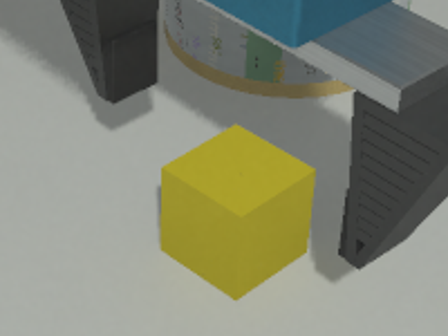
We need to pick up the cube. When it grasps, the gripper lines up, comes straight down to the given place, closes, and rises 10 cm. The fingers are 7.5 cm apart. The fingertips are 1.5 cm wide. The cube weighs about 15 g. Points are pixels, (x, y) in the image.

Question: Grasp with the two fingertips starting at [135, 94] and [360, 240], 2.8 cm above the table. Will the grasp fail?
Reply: Yes
